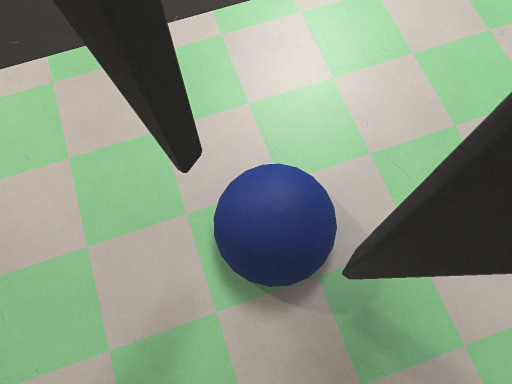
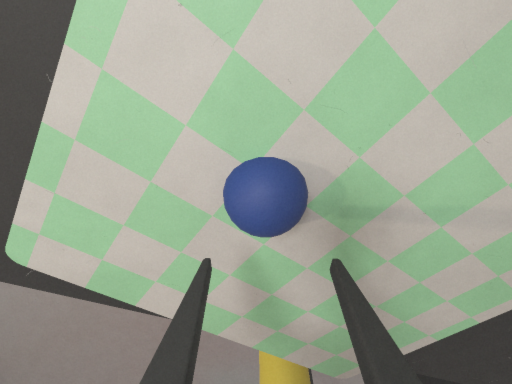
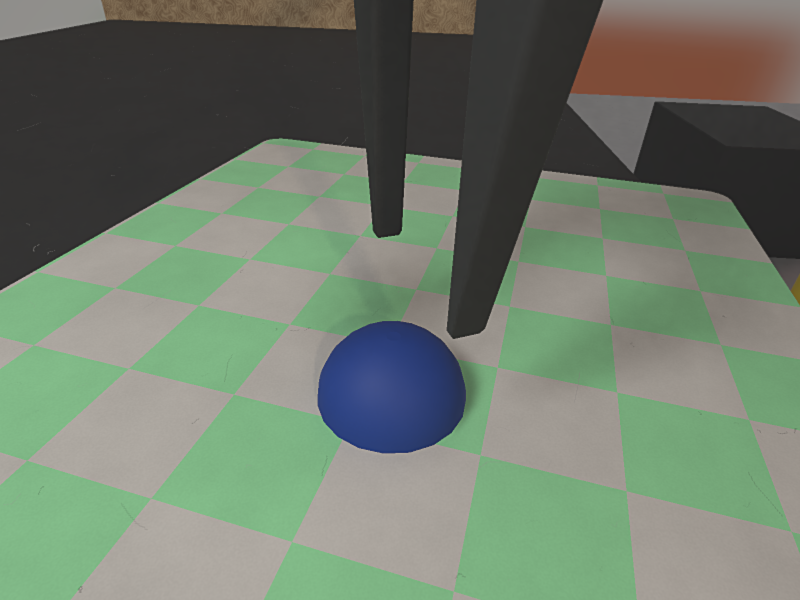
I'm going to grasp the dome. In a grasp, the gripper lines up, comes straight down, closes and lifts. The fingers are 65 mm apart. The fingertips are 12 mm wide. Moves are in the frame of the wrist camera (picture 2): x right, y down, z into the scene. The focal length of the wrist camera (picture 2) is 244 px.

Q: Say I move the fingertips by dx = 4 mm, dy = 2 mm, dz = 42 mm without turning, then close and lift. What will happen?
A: The fingers miss it, and close on air.
